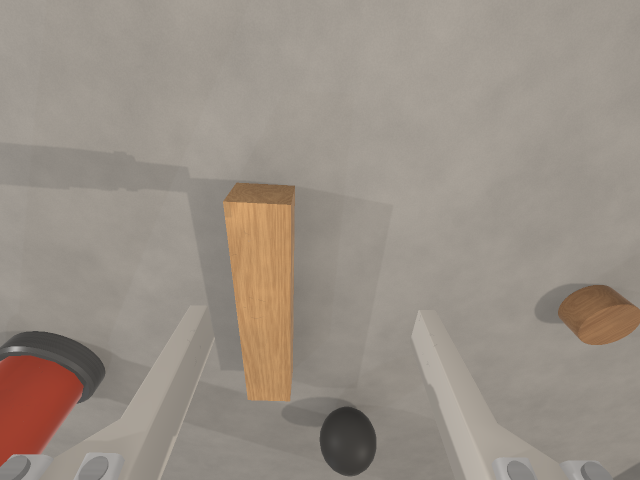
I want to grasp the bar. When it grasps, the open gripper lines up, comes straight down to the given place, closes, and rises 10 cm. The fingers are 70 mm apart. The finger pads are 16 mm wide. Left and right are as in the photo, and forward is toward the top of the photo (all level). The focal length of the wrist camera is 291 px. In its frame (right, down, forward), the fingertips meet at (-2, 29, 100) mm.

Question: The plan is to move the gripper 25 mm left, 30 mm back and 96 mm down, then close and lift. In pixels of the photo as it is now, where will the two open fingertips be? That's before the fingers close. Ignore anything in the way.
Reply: (227, 247) and (330, 250)

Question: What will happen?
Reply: It's held firmly, and lifts cleanly.
